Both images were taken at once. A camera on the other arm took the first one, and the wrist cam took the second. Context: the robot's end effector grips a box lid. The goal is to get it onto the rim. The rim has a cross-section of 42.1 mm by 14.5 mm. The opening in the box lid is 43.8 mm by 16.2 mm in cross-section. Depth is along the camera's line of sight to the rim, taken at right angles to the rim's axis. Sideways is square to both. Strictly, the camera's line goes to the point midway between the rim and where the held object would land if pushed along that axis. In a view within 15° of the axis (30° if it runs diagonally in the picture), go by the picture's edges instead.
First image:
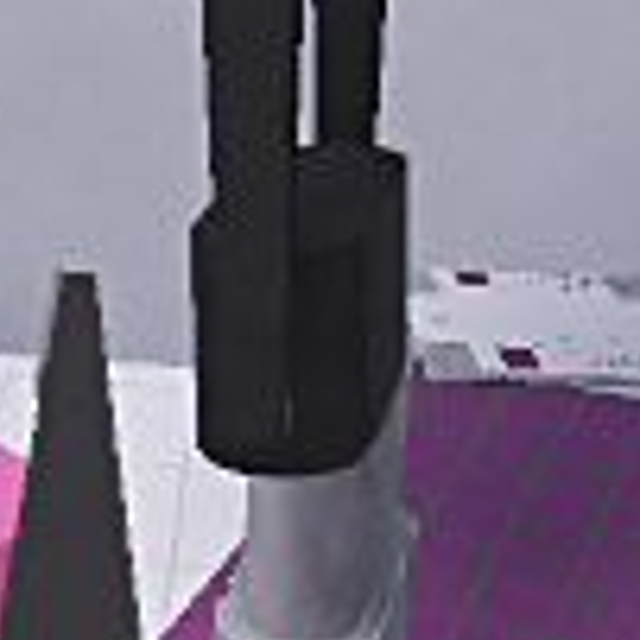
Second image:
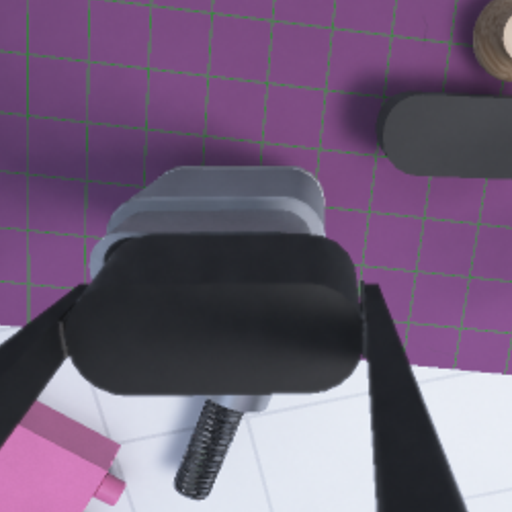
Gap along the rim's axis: 2 mm
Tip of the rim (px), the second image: (200, 269)
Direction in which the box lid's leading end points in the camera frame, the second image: [-0.03, -0.39, 0.92]
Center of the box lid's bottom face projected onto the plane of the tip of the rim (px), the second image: (233, 280)
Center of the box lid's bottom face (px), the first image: (309, 399)
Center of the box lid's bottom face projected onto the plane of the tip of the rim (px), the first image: (308, 416)
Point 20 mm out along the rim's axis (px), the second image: (183, 299)

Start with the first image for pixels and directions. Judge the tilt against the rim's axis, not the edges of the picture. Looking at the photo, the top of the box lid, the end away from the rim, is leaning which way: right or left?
left

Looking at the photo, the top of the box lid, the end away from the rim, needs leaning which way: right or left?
right
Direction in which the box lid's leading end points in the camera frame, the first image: [0.04, 0.94, 0.33]
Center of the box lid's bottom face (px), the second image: (232, 283)

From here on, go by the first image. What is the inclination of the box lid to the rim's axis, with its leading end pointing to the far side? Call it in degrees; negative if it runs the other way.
-1

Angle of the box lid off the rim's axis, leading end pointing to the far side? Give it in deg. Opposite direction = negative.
-1

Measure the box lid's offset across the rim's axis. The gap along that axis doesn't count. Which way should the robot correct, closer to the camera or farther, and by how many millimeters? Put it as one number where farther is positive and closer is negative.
+6 mm

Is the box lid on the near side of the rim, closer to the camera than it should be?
Yes
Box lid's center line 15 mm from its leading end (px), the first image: (307, 280)

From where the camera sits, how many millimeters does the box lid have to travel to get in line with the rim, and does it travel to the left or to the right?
3 mm, to the right

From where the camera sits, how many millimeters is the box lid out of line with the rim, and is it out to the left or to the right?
3 mm, to the left
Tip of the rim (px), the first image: (335, 400)
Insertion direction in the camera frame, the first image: [-0.05, 0.93, 0.36]

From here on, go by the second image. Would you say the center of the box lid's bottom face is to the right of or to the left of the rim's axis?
Right
